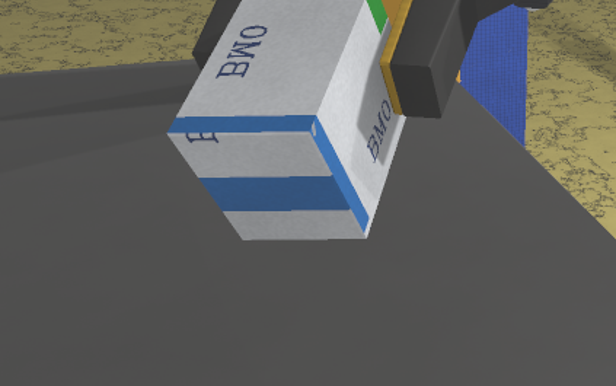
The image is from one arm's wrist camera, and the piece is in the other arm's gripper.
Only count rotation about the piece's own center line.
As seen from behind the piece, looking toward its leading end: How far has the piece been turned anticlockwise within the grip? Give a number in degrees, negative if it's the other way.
-6

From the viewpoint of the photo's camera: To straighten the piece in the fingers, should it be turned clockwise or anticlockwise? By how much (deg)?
clockwise, 6 degrees

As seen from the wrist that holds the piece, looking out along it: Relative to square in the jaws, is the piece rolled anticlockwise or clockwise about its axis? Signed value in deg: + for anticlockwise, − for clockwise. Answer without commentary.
-6

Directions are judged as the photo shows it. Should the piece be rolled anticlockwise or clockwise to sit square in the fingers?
clockwise
